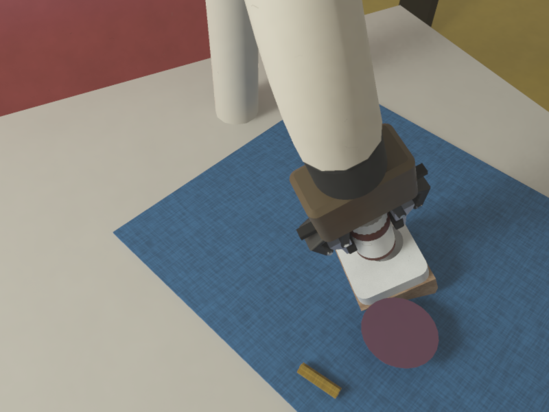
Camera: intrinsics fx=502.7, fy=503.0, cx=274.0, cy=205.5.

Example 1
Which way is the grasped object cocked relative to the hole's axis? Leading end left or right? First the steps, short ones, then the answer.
Leading end at (375, 243)
30 mm back along its center line: (369, 226)
If it were straight, that would be at (368, 227)
The difference has a component of 1.4 px right
At about 1.19 px/mm, that's 1.4 / 1.19 = 1.2 mm
Its back end leans asin(1.2 / 30) = 2° that way, so its leading end points left
So: Left
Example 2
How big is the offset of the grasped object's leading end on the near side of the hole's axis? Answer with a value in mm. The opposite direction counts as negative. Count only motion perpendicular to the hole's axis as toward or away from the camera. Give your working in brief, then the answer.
Leading end at (375, 243), hole at (381, 242)
Gap along the axis ≈ 7.0 mm
Pushed straight in, it lands at (376, 247)
Its miss has a component of 2.7 px to the near side
Scale that way ≈ 0.97 px/mm
Offset = 2.7 / 0.97 = 2.8 mm
So: +2.8
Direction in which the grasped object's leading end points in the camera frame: [0.32, 0.55, 0.77]
